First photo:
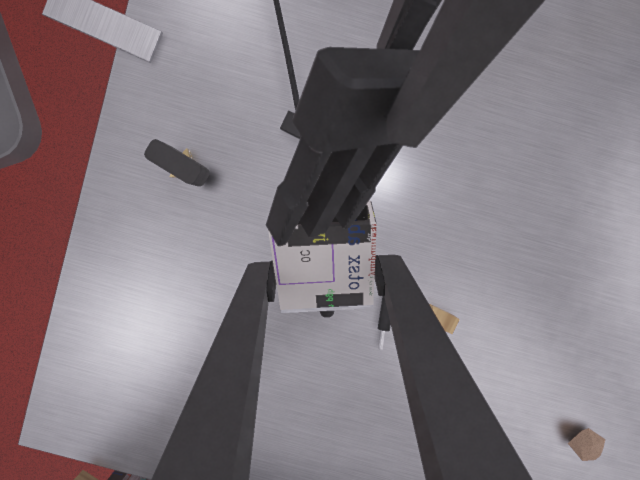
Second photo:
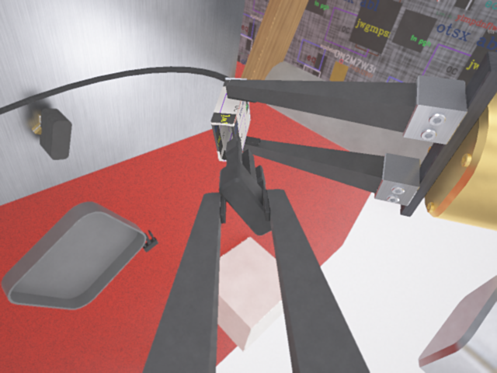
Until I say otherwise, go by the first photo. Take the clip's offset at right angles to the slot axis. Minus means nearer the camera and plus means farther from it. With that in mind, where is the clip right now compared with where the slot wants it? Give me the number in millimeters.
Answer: -10.0 mm

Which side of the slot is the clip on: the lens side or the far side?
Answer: the lens side

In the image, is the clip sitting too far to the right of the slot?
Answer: No

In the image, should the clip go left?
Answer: No

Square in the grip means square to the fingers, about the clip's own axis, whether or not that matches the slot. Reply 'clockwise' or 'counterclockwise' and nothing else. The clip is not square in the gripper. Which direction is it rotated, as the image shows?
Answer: counterclockwise

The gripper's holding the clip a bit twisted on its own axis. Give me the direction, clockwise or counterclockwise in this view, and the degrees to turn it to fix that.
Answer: Clockwise, 31°

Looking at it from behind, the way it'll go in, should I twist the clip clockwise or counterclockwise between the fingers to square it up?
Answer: clockwise

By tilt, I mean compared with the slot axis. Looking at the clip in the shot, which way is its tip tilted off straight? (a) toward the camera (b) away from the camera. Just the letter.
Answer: b

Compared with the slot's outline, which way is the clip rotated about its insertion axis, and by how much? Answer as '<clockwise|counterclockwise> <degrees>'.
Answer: counterclockwise 31

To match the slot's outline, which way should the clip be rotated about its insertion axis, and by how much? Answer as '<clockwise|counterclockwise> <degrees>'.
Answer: clockwise 31

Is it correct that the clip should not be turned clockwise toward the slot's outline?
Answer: No

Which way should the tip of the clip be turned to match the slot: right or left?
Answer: Right

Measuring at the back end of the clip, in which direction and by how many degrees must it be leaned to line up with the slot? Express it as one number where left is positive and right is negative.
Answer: +22°

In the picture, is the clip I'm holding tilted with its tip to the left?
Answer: Yes
